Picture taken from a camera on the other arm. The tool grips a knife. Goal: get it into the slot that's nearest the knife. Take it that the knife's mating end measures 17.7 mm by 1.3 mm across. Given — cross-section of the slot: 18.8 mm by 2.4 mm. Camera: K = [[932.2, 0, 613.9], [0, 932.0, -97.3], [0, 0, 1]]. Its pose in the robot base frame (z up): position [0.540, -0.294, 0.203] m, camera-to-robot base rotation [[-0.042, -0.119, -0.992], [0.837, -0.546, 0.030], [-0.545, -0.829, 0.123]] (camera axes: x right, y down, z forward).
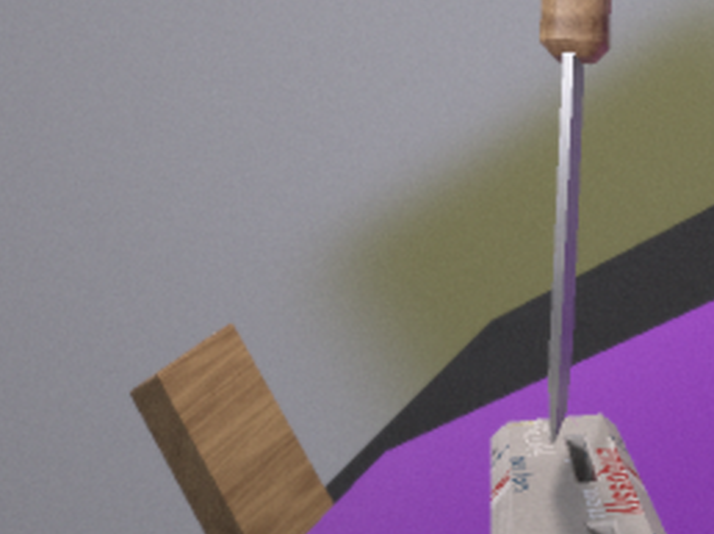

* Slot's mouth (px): [581, 456]
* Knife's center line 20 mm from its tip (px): [565, 258]
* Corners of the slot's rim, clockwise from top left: [566, 436], [584, 434], [599, 479], [578, 481]
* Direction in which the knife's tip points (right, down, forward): [-0.03, 0.96, -0.27]
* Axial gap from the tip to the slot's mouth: 4.0 mm
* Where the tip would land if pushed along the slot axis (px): [559, 462]
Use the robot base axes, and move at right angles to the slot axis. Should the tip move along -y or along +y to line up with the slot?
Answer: +y
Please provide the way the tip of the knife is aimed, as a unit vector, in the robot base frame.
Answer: [0.15, -0.56, -0.81]
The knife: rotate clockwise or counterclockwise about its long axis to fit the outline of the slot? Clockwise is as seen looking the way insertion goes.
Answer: Counterclockwise
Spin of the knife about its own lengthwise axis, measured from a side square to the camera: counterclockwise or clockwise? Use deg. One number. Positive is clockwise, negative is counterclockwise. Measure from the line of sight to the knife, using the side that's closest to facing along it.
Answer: +5
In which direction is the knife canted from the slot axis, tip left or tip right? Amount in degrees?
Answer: Left, 5°
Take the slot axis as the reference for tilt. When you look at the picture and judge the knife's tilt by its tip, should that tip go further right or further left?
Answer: The tip should go further right.
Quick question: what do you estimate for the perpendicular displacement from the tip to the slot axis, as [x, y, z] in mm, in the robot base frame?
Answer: [-2.1, 2.1, -1.5]
